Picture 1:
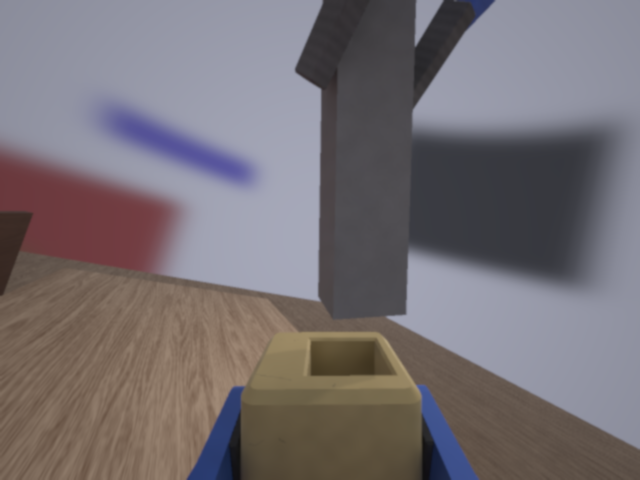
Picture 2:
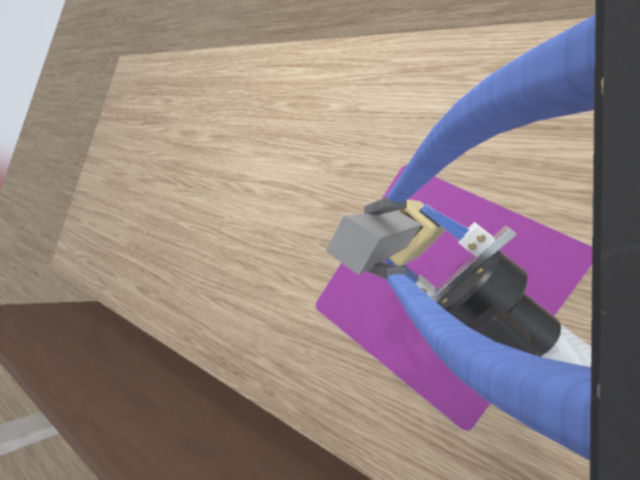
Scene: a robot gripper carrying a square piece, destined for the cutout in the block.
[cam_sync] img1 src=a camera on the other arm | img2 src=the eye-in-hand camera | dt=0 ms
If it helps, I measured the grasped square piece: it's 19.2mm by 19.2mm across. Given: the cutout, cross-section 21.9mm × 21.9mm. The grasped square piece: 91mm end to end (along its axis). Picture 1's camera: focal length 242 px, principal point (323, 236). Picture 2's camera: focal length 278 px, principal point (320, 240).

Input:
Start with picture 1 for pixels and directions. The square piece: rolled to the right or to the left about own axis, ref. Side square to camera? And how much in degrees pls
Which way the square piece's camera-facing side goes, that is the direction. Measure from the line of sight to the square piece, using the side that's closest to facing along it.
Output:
Right, 20°
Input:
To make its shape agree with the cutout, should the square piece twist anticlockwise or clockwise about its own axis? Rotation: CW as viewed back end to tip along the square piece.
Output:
Clockwise
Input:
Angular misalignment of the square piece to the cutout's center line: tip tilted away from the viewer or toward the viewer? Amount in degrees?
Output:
Away, 3°
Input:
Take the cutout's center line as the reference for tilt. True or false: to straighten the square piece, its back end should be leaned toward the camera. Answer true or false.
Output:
false
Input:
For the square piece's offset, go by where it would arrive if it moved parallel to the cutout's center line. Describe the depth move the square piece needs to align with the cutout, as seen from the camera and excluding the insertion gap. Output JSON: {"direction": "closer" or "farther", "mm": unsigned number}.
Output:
{"direction": "farther", "mm": 2.8}
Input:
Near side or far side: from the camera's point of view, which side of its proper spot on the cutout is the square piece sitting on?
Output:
Near side
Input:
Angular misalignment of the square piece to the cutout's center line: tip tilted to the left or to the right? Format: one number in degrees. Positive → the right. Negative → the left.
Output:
-1
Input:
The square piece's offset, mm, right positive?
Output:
3.4 mm
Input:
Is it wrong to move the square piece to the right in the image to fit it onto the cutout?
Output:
Yes
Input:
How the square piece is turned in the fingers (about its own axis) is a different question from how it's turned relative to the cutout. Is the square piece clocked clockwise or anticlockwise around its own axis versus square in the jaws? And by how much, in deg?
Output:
Clockwise, 31°
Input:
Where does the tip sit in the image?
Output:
(357, 304)
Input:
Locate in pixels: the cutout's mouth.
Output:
(345, 353)
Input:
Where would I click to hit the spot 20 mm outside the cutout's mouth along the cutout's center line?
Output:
(345, 286)
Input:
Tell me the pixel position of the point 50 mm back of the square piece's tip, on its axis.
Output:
(361, 126)
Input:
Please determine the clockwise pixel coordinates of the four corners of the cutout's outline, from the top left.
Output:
(310, 338), (374, 338), (393, 373), (306, 374)
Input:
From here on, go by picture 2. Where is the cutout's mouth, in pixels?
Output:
(402, 228)
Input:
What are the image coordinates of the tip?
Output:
(402, 229)
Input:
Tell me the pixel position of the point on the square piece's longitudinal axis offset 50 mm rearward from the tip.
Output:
(380, 236)
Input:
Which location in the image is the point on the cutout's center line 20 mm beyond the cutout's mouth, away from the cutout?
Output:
(394, 229)
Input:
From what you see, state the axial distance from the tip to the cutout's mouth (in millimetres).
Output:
15.3 mm
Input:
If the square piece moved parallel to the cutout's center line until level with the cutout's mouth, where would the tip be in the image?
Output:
(408, 228)
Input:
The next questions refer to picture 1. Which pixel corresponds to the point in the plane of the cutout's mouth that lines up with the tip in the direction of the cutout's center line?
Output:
(357, 358)
